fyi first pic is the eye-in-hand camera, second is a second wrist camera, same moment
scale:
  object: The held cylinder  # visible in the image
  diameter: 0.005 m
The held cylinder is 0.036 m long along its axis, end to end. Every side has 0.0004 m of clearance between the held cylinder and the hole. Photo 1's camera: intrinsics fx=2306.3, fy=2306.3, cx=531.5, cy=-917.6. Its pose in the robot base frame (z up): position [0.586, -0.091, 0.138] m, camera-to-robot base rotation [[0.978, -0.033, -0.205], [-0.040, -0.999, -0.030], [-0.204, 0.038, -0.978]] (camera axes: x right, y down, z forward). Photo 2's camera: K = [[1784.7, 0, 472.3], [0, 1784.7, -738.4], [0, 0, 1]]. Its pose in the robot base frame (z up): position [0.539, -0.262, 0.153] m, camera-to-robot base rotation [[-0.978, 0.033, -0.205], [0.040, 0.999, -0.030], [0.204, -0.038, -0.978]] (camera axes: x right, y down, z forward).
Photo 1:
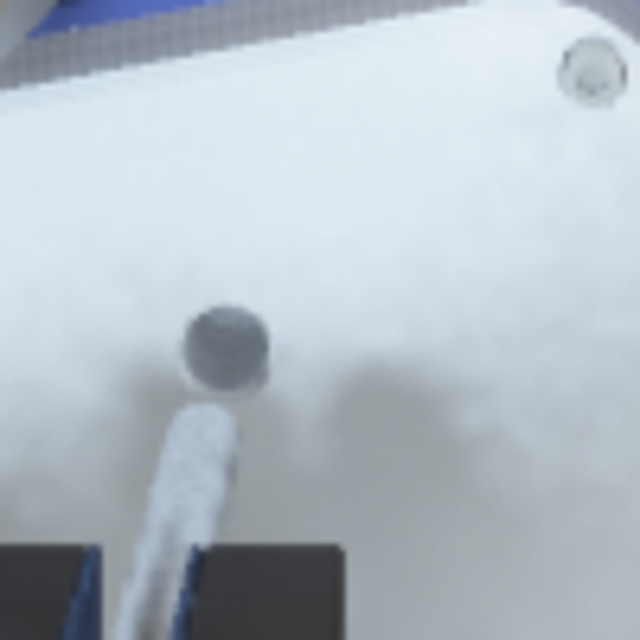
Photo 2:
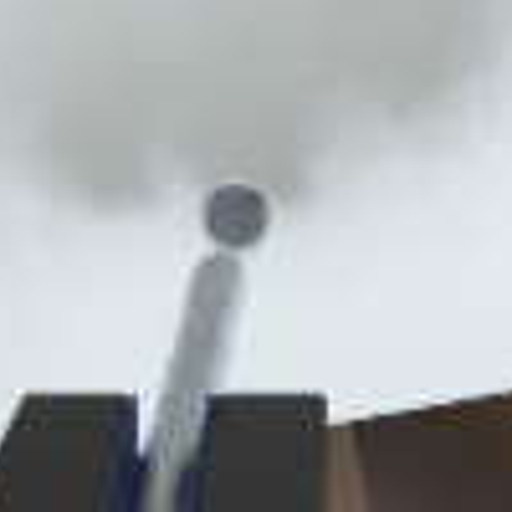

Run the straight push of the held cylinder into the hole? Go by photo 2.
Yes. It's lined up and straight, so guide it straight in.

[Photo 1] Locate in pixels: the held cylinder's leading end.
[204, 442]

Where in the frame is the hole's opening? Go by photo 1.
[224, 352]

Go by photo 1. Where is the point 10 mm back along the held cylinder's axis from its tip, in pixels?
[180, 540]

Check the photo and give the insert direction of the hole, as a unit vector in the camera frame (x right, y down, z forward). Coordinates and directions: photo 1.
[0.00, 0.00, 1.00]

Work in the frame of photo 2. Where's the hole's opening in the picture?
[235, 220]

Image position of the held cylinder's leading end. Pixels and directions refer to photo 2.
[219, 281]

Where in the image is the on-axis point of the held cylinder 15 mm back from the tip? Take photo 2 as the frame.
[190, 396]

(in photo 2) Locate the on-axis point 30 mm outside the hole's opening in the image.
[180, 444]

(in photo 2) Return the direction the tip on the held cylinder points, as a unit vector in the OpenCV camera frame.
[0.00, 0.00, 1.00]

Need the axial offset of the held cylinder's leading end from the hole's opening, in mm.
10.0 mm

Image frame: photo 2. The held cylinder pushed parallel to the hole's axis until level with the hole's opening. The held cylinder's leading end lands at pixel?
[235, 217]

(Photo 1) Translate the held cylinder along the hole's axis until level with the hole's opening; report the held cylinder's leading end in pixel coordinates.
[224, 356]

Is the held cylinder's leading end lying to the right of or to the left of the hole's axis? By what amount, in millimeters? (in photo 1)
Right, 0.1 mm
